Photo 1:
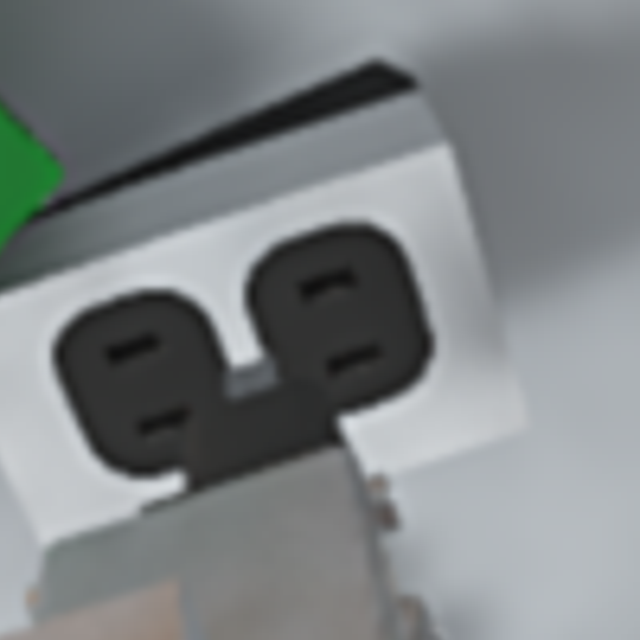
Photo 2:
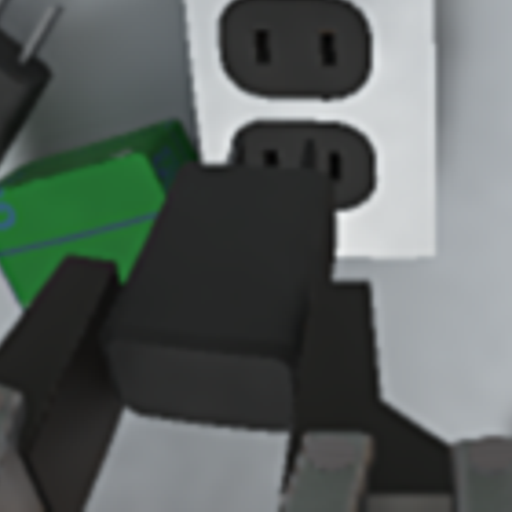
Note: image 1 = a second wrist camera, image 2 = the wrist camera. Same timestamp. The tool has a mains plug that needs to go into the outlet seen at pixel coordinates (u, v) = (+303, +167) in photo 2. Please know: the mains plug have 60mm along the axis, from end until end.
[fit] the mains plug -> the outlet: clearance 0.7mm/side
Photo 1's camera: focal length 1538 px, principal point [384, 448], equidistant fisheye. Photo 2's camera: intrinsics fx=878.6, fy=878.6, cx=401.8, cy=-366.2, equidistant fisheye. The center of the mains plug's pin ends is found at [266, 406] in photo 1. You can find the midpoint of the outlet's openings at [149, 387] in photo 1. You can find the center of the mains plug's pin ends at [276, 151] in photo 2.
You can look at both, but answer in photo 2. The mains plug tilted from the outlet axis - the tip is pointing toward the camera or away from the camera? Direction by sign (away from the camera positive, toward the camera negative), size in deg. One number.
+1
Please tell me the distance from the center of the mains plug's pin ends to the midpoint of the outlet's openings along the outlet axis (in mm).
18.8
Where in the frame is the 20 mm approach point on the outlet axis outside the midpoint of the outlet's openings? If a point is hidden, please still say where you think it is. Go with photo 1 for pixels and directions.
[151, 460]
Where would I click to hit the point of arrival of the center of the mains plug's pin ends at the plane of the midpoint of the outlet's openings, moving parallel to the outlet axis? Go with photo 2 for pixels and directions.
[289, 100]
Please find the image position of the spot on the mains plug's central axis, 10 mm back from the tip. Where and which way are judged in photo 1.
[273, 444]
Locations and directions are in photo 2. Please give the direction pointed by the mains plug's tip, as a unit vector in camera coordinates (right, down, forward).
[0.03, 0.01, 1.00]
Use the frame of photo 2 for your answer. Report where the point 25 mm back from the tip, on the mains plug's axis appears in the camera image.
[251, 233]
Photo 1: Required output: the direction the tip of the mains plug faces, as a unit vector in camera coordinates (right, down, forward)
[-0.15, -0.50, 0.85]
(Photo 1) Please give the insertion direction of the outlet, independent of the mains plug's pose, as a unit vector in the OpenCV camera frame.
[-0.14, -0.51, 0.85]
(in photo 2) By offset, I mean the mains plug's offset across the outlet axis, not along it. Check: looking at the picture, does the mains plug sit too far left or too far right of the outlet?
Too far left
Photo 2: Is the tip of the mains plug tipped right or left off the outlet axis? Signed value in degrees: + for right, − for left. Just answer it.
+1
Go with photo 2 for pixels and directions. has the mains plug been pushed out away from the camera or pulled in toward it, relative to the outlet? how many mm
pulled in toward the camera, 15.6 mm
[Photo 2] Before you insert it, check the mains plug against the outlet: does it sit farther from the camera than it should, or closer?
Closer
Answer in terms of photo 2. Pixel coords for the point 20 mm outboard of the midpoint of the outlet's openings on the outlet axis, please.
[290, 225]
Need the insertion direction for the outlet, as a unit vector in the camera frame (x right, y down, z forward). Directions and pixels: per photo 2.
[0.01, 0.00, 1.00]
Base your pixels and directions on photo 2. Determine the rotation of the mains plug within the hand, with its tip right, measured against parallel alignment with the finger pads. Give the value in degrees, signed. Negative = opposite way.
+1
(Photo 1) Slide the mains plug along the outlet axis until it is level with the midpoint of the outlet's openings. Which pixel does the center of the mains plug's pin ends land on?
[256, 340]
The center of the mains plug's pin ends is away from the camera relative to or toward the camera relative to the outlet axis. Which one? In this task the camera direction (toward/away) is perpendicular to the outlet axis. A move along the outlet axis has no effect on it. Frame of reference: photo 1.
Toward
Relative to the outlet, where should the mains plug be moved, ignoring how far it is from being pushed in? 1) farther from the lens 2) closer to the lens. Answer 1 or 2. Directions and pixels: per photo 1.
1
